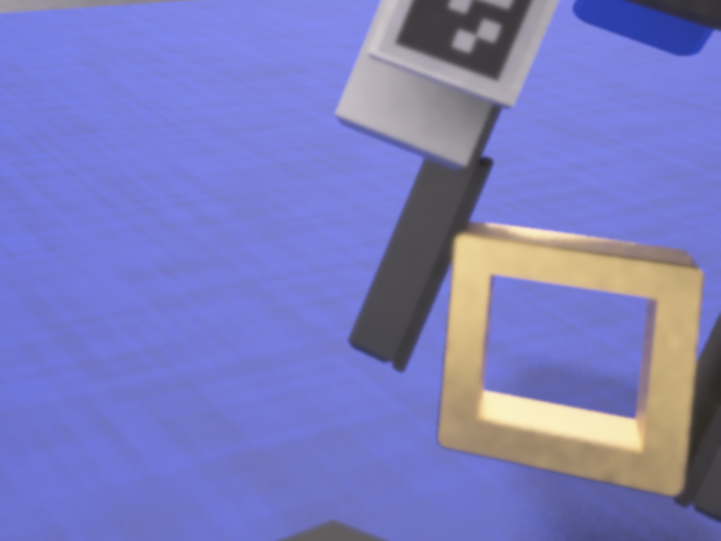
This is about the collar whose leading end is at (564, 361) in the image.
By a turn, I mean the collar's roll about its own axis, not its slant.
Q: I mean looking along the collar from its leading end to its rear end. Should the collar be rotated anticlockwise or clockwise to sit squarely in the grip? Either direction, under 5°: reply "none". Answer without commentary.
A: clockwise
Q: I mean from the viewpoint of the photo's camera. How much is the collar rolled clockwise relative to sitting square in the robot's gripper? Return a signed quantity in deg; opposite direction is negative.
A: -16
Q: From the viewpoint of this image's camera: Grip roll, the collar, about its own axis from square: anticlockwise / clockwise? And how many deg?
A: anticlockwise, 16°
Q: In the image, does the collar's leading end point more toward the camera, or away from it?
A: toward
